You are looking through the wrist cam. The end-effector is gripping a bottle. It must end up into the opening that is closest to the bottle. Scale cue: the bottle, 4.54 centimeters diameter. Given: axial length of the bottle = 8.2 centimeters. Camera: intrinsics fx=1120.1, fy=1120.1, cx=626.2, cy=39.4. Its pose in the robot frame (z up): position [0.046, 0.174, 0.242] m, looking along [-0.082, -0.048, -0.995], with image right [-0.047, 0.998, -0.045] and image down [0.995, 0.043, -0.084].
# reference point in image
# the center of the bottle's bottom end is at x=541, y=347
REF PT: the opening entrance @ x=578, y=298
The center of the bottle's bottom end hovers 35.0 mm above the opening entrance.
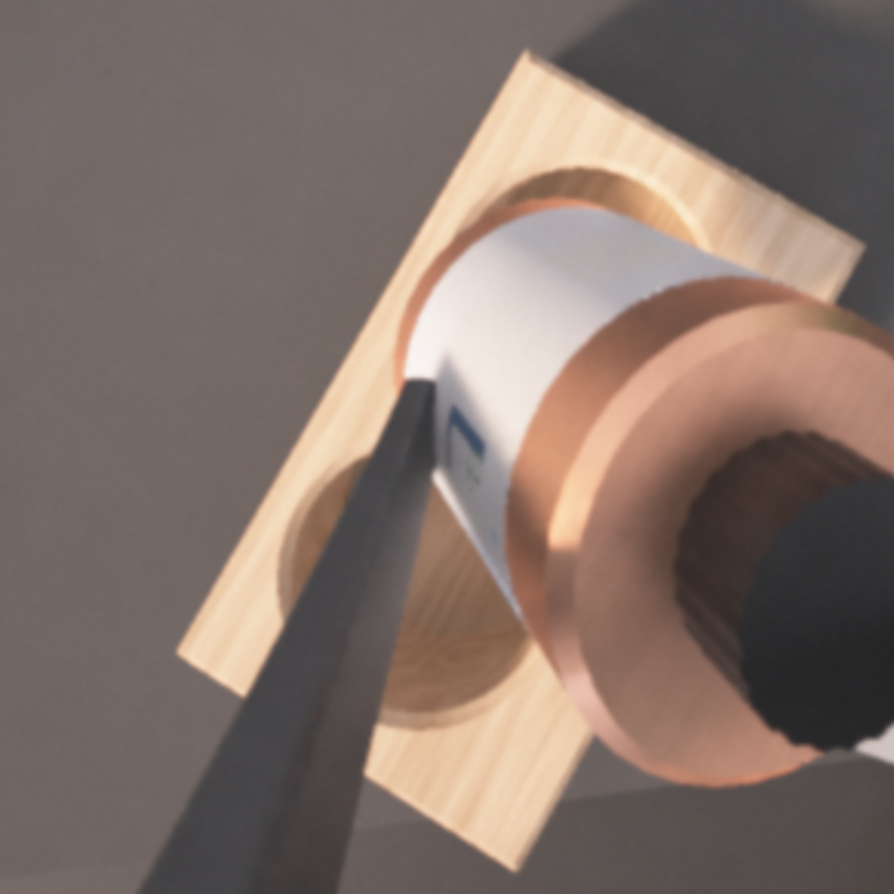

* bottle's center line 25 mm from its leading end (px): x=603, y=399
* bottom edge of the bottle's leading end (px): x=536, y=484
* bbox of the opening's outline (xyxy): [450, 167, 708, 430]
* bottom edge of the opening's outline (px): x=578, y=431
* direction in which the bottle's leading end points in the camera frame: [-0.39, -0.02, 0.92]
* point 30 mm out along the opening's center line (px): x=561, y=326
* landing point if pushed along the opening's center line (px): x=564, y=310

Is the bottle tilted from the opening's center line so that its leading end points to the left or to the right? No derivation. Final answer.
left

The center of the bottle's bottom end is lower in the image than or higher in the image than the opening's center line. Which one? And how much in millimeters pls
2 mm lower

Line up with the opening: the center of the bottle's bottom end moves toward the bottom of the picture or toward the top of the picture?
up

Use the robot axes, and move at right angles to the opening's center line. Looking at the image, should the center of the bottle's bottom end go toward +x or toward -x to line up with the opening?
-x

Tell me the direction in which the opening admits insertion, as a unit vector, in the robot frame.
[0.00, 0.00, -1.00]

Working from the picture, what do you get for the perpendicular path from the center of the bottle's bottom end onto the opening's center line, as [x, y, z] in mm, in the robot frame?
[-2.4, 2.4, 0.0]

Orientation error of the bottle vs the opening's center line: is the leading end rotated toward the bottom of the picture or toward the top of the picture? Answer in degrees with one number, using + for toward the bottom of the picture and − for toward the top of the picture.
-6

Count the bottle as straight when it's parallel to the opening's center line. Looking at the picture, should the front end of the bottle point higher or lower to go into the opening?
lower

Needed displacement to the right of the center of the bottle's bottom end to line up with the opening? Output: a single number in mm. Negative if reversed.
+3

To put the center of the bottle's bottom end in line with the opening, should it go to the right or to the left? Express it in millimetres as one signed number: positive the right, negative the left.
+3
